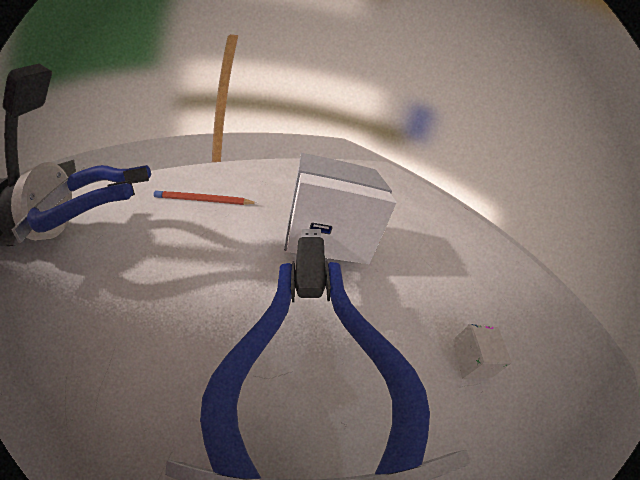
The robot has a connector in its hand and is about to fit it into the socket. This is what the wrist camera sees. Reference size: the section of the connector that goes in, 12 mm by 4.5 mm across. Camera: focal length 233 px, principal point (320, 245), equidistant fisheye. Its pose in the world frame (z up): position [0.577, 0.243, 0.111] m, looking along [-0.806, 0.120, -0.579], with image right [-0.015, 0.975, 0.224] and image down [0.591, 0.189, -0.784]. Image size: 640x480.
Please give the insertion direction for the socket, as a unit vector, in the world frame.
[-1.00, -0.06, 0.00]

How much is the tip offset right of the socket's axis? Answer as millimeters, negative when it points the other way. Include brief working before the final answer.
Tip at (311, 231), socket at (320, 228)
Gap along the axis ≈ 0.5 mm
Pushed straight in, it lands at (311, 231)
Its miss has a component of 9.6 px left
Scale that way ≈ 1.58 px/mm
Offset = 9.6 / 1.58 = 6.1 mm
Final answer: -6.1

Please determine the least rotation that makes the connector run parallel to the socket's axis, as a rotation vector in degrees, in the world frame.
[0, 0, 2]

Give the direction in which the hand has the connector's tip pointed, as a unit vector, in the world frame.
[-1.00, -0.03, 0.00]

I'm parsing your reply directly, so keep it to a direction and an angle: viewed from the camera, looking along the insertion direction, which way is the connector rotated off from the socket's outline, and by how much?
counterclockwise 12°

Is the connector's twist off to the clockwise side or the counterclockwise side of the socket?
counterclockwise

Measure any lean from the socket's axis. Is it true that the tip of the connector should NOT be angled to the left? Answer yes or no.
no

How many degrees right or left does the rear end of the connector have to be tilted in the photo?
2° right.

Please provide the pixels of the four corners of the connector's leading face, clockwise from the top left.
(301, 228), (320, 228), (320, 234), (302, 234)

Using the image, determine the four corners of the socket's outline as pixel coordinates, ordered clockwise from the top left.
(311, 223), (331, 226), (329, 233), (310, 230)

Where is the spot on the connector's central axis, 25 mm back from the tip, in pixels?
(310, 256)

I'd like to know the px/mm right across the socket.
1.6

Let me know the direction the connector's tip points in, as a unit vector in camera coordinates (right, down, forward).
[-0.02, -0.59, 0.80]

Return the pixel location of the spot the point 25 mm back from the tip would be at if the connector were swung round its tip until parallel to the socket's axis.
(312, 257)
